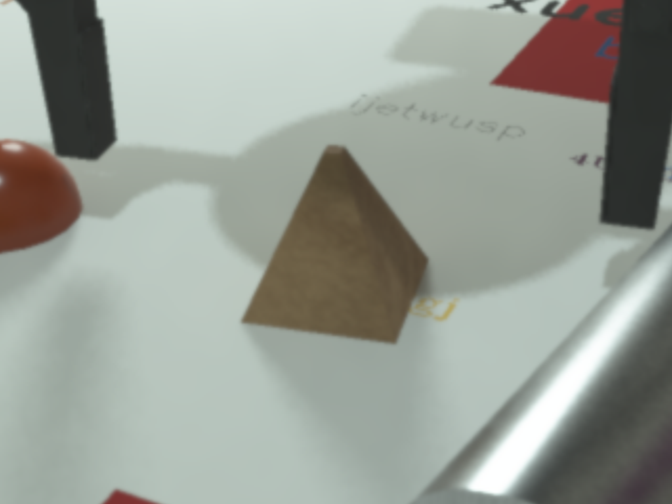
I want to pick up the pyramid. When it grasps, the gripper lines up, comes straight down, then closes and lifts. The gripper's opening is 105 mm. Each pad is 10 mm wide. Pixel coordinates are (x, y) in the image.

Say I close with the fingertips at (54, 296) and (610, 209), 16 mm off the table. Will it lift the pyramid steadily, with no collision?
No
